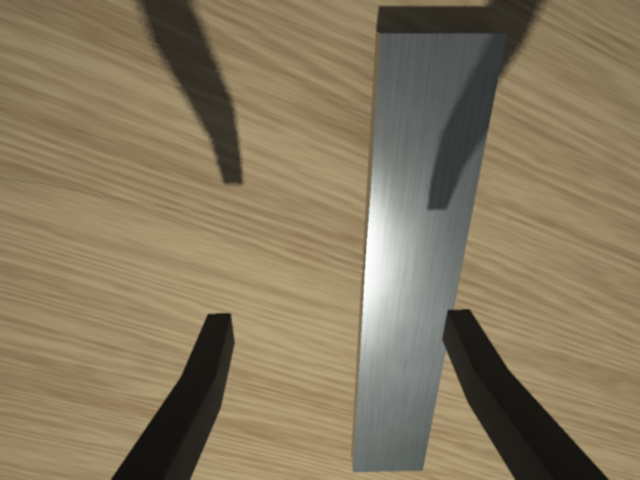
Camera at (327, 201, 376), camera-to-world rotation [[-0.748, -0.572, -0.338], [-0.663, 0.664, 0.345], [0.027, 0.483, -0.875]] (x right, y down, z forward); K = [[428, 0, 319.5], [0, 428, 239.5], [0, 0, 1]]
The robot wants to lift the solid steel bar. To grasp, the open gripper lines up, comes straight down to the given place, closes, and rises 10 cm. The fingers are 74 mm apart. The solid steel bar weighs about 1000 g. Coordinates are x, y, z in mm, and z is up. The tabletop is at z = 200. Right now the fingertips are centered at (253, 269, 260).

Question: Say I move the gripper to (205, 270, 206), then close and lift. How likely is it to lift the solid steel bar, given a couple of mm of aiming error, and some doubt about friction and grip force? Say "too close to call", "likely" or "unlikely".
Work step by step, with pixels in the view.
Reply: Open fingertips: (326, 307) and (473, 304)
Their height above the table: 6 mm
Way in: clear.
The fingers overlap it by 7 mm from their tips.
Width at the pads: 43 mm
Once gripped, the pads press on it head-on.
Weight: about 1000 g
Center of mass: (405, 307), 2 mm horizontally from the middle of where it's gripped
The pads can hold that.
Answer: likely
